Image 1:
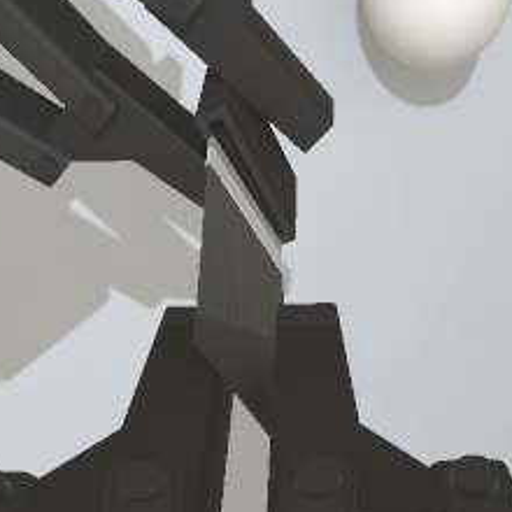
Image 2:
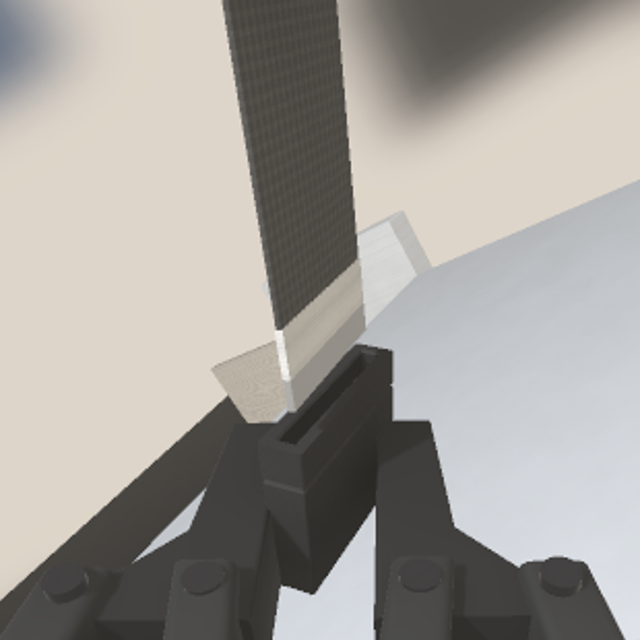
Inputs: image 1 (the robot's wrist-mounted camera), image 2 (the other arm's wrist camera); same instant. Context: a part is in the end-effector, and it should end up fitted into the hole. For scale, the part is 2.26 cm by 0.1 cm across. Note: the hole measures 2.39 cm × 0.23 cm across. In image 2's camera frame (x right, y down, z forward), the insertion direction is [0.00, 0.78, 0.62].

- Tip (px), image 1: (246,193)
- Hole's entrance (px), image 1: (247,182)
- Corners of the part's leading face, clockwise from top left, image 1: (208,138), (213,135), (280,242), (276,244)
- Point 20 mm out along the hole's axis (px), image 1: (240,243)
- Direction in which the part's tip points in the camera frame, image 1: [-0.09, -0.65, 0.76]
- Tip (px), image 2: (330,366)
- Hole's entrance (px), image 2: (331,392)
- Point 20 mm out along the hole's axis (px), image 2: (323,237)
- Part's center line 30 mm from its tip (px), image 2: (298,99)
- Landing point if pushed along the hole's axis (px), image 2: (331,392)
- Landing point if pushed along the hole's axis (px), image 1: (247,182)
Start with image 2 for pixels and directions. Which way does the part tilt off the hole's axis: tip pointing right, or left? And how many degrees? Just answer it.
Right, 3°
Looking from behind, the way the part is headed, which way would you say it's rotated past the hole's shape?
Counterclockwise.
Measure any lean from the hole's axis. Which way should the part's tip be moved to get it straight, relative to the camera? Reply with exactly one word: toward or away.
away
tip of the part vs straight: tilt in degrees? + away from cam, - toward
-2°
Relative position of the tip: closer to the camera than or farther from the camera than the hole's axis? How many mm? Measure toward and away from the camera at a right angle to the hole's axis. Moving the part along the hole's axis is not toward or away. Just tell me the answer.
0.0 mm
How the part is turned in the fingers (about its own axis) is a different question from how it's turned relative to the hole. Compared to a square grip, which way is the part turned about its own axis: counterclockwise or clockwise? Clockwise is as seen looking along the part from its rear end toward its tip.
Counterclockwise
